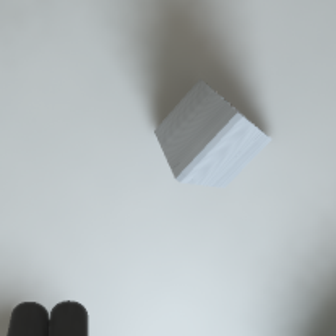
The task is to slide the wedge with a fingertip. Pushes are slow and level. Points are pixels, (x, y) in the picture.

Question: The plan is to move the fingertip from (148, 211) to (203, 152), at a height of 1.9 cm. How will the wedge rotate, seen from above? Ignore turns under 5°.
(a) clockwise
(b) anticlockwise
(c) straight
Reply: c
